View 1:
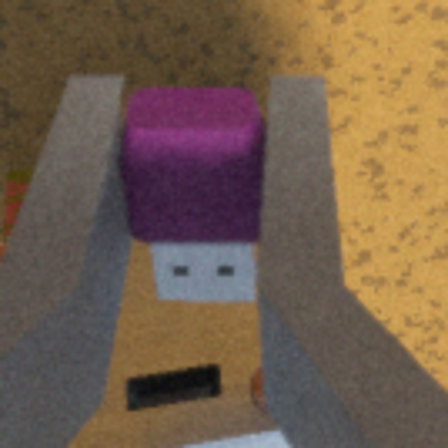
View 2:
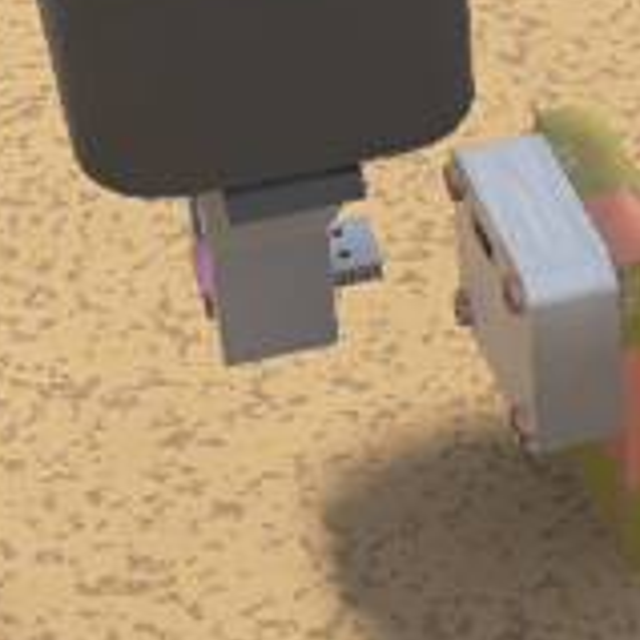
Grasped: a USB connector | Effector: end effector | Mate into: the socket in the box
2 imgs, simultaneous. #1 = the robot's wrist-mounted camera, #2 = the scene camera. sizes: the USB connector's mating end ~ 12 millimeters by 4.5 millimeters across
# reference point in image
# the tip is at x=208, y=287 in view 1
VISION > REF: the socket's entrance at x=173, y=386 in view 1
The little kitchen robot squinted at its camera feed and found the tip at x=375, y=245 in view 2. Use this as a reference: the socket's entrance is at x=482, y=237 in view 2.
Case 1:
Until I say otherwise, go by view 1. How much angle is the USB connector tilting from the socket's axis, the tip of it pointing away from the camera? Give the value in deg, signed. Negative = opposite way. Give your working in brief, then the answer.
If it were straight, the USB connector would be seen about 38° from end-on
It's seen about 40° from end-on
Its tail end leans 40 - 38 = 2° further from the camera, so its tip points nearer to the camera
Final answer: -2

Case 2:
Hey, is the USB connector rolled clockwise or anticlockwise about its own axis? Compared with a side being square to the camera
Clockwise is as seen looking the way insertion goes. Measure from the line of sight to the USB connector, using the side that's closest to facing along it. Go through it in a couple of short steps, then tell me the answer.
Across its tip, its midline runs from x=159, y=287 to x=256, y=287
Square to the camera, that would run from x=159, y=293 to x=256, y=281
So it's rolled about 9° clockwise
Final answer: Clockwise

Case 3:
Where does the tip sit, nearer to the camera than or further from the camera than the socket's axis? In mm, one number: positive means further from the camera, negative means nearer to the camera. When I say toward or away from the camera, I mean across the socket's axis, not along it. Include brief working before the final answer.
View 1: tip at x=208, y=287, socket at x=173, y=386
View 2: tip at x=375, y=245, socket at x=482, y=237
Let g be the gap along the axis, d the offset away from view 1's camera, and s the offset to the right in view 1
s ≈ 6.8 mm
In view 1 it looks 10.1 mm out along the axis: 0.56 g + 0.83 d - 0.03 s = 10.1
In view 2 it looks 17.8 mm out along the axis: 0.98 g + 0.1 d + 0.17 s = 17.8
Solving: g = 16.9 mm, d = 1.0 mm
Final answer: 1.0

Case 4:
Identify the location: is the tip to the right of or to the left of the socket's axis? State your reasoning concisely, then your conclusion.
Tip at x=208, y=287, socket at x=173, y=386
Gap along the axis ≈ 16.9 mm
Pushed straight in, it lands at x=222, y=366
Its miss has a component of 52.3 px to the right
Scale that way ≈ 7.67 px/mm
Offset = 52.3 / 7.67 = 6.8 mm
Final answer: Right

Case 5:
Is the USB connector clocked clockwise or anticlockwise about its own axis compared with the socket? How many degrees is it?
Clockwise, 9°

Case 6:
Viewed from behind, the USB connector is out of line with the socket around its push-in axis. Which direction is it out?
Clockwise

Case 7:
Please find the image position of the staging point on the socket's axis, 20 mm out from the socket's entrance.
x=151, y=292

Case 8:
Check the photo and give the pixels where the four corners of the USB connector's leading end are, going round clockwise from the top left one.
x=161, y=272, x=257, y=273, x=255, y=302, x=157, y=301

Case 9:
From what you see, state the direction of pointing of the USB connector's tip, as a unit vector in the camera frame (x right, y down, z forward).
[0.01, 0.80, 0.61]

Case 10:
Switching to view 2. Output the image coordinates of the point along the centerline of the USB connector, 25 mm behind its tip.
x=226, y=276

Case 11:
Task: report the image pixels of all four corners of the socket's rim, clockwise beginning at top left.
x=471, y=205, x=492, y=246, x=493, y=269, x=472, y=229

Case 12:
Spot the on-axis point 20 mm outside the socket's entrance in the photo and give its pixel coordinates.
x=366, y=263

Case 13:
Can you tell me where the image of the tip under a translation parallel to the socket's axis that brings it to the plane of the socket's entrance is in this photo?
x=472, y=224
